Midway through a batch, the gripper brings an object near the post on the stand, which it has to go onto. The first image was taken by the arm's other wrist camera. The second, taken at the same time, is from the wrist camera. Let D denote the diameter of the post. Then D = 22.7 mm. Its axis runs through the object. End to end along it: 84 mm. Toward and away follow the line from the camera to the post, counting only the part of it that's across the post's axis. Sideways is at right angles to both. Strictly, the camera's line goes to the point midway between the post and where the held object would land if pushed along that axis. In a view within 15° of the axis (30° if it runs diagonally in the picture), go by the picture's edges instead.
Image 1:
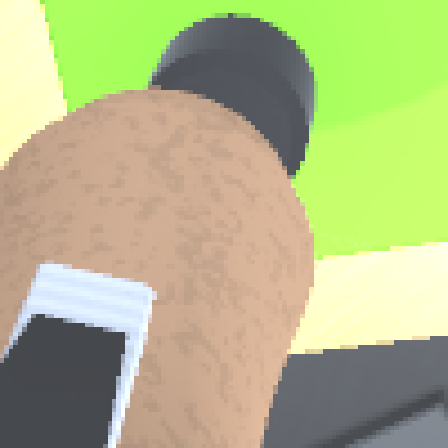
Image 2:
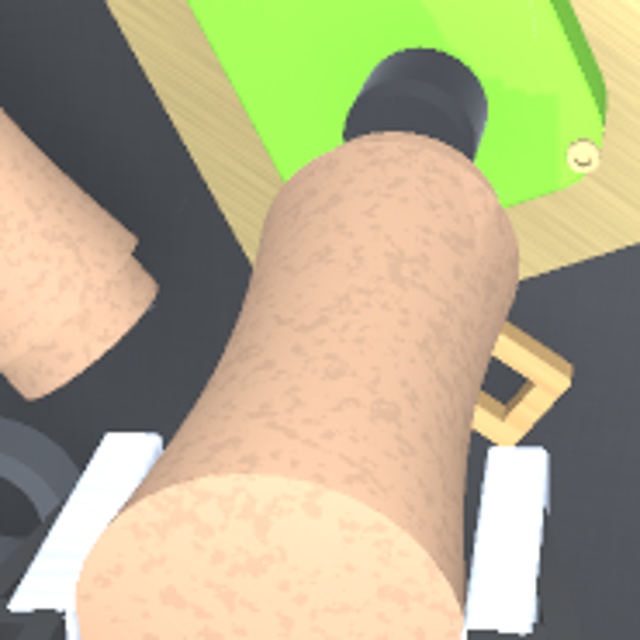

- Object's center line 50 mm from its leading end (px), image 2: (337, 424)
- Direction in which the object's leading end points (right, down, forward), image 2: [0.07, -0.35, 0.93]
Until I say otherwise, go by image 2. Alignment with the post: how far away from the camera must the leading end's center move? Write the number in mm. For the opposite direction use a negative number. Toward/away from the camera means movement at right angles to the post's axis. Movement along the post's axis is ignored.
-3.0
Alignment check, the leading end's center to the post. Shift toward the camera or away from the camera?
Toward
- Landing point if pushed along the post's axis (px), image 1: (183, 147)
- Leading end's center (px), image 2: (399, 228)
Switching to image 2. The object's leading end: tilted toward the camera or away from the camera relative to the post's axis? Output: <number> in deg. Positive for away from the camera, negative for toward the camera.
2.5
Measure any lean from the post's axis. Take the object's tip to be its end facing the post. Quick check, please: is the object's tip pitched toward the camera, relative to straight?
No
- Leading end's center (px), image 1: (159, 212)
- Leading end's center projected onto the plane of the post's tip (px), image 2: (423, 170)
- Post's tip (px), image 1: (219, 137)
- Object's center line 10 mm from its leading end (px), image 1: (147, 254)
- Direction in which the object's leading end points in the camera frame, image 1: [0.07, -0.35, 0.93]
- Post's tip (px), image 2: (407, 146)
